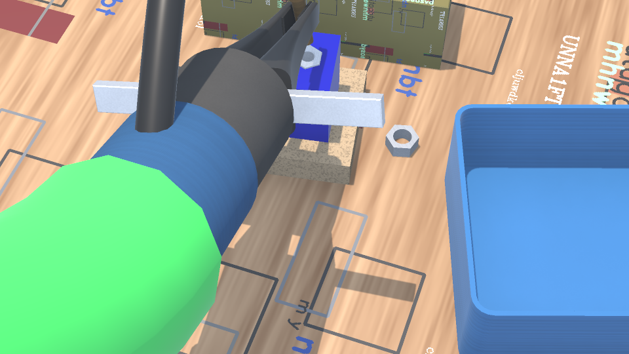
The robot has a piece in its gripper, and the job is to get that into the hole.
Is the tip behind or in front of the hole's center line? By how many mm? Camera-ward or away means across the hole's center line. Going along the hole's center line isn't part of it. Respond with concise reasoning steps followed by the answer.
Tip at (307, 41), hole at (307, 55)
Gap along the axis ≈ 12.3 mm
Pushed straight in, it lands at (307, 57)
Its miss has a component of 1.3 px toward the viewer
Scale that way ≈ 1.43 px/mm
Offset = 1.3 / 1.43 = 0.9 mm
So: In front, 0.9 mm
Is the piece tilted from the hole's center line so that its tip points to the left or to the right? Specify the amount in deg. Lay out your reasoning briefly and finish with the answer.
Tip at (307, 41)
20 mm back along its center line: (300, 11)
If it were straight, that would be at (307, 14)
The difference has a component of 6.6 px to the left
At about 1.99 px/mm, that's 6.6 / 1.99 = 3.3 mm
Its rear end leans asin(3.3 / 20) = 9° that way, so its tip points to the right
So: Right, 9 degrees
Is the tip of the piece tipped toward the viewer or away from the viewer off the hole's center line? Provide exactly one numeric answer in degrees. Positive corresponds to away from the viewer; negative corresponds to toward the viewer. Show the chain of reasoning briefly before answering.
If it were straight, the piece would be seen about 42° from end-on
It's seen about 50° from end-on
Its rear end leans 50 - 42 = 8° away from the viewer, so its tip points toward the viewer
So: -8
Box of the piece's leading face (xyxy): [300, 36, 313, 45]
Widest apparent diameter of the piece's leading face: 13 px
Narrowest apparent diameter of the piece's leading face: 9 px
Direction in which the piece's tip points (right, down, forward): [0.16, 0.67, 0.73]
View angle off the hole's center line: 41 degrees
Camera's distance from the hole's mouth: 59.1 cm
